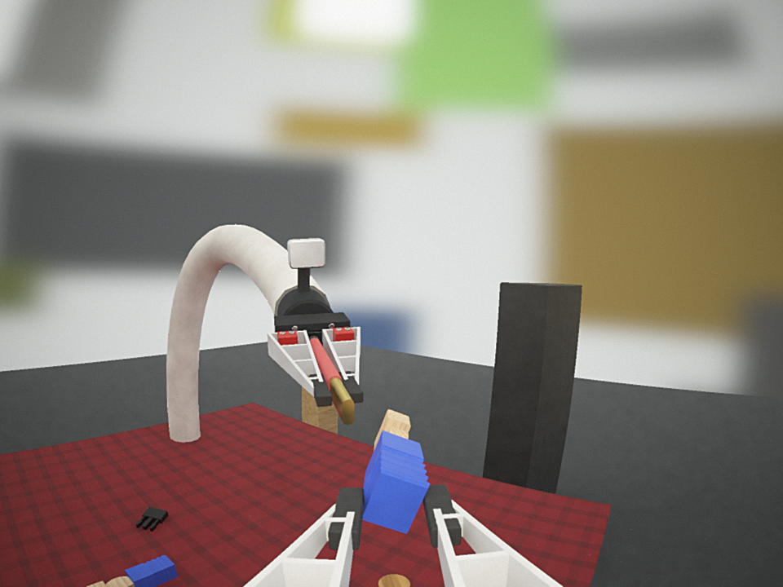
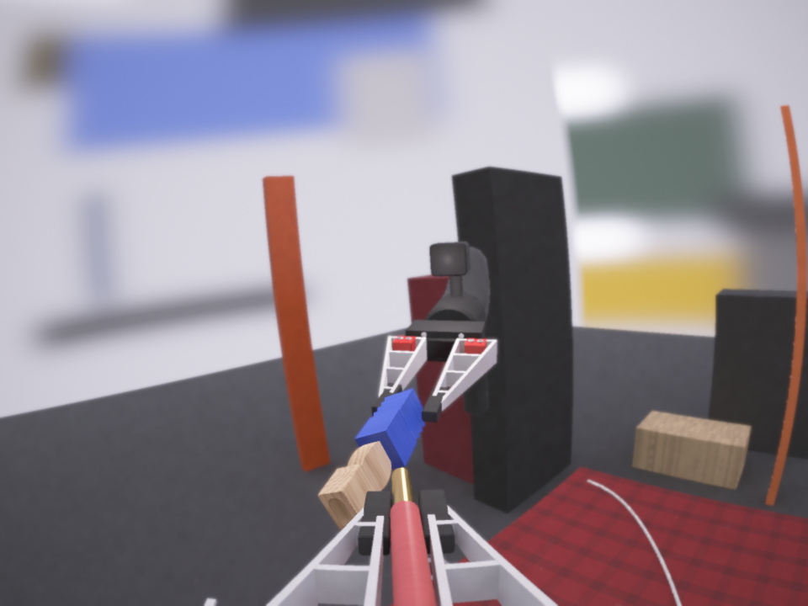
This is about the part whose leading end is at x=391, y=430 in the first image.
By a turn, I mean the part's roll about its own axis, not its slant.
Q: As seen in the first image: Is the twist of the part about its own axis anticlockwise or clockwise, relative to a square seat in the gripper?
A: Clockwise
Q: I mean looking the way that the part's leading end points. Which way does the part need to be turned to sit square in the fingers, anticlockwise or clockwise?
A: Anticlockwise
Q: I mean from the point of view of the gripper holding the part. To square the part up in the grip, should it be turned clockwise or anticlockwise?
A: Anticlockwise
